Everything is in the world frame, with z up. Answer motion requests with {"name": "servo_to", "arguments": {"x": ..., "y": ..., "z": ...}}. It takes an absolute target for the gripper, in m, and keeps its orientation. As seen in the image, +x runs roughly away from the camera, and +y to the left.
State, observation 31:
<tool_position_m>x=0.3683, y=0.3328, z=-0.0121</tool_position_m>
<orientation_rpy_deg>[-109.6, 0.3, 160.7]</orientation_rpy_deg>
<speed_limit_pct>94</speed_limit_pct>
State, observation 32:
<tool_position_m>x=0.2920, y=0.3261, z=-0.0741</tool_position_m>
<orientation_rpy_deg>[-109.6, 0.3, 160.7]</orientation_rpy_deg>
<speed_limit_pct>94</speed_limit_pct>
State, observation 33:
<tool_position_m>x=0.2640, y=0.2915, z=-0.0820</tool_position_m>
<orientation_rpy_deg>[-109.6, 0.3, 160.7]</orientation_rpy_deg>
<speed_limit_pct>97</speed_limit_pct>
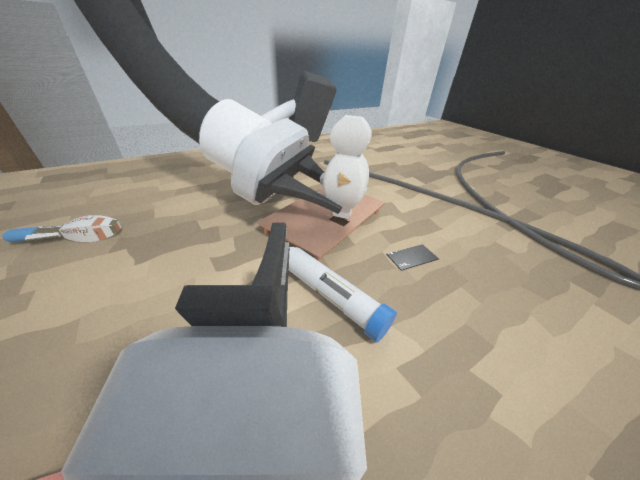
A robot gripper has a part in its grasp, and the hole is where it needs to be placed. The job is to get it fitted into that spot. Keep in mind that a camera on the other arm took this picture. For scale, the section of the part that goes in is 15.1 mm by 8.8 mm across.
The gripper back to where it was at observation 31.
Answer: {"name": "servo_to", "arguments": {"x": 0.3683, "y": 0.3328, "z": -0.0121}}
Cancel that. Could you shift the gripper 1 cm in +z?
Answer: {"name": "servo_to", "arguments": {"x": 0.2640, "y": 0.2915, "z": -0.0720}}
